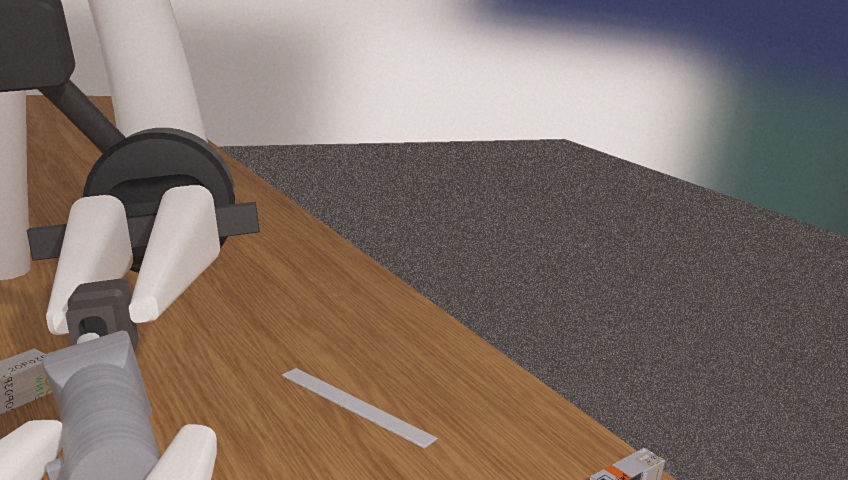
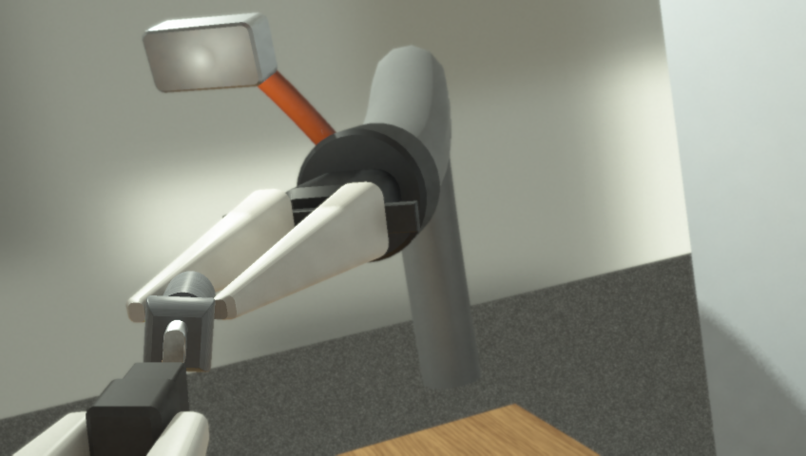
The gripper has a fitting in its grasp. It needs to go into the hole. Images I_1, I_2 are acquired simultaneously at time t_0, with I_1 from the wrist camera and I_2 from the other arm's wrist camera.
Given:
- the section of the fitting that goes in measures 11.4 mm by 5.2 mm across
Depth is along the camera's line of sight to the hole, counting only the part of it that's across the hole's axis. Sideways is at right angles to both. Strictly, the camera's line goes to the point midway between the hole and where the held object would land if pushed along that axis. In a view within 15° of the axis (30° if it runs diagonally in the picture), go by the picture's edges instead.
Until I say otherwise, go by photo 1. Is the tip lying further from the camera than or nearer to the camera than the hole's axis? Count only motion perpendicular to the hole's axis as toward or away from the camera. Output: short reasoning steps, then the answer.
Photo 1: tip at (93, 354), hole at (94, 341)
Photo 2: tip at (173, 351), hole at (162, 399)
Let g be the gap along the axis, d the offset away from photo 1's camera, and s the offset to the right in photo 1
s ≈ 1.0 mm
In photo 1 it looks 2.9 mm out along the axis: 0.35 g + 0.94 d - 0.01 s = 2.9
In photo 2 it looks 10.9 mm out along the axis: 0.53 g - 0.33 d - 0.78 s = 10.9
Solving: g = 19.5 mm, d = -4.1 mm
Final answer: nearer

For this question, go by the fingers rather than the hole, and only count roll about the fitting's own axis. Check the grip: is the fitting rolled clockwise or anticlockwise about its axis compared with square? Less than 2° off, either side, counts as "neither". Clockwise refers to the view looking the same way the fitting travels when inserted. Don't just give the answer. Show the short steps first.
Across its tip, its midline runs from (82, 357) to (103, 350)
Square in the fingers, that would run from (81, 355) to (104, 352)
So it's rolled about 11° anticlockwise
Final answer: anticlockwise

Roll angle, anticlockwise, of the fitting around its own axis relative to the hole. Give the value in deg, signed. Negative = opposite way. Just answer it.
6

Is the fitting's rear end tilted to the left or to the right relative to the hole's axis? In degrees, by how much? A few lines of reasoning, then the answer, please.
Tip at (93, 354)
50 mm back along its center line: (114, 468)
If it were straight, that would be at (46, 449)
The difference has a component of 69.6 px to the right
At about 5.82 px/mm, that's 69.6 / 5.82 = 12.0 mm
Its rear end leans asin(12.0 / 50) = 14° that way, so its tip points to the left
Final answer: right, 14°
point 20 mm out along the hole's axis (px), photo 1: (80, 368)
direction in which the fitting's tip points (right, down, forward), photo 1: [-0.43, -0.29, 0.85]
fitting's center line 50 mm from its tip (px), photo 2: (188, 305)
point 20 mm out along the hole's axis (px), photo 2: (187, 360)
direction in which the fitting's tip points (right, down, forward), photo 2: [0.20, 0.13, -0.97]
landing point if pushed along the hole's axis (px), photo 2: (148, 387)
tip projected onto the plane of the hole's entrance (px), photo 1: (105, 329)
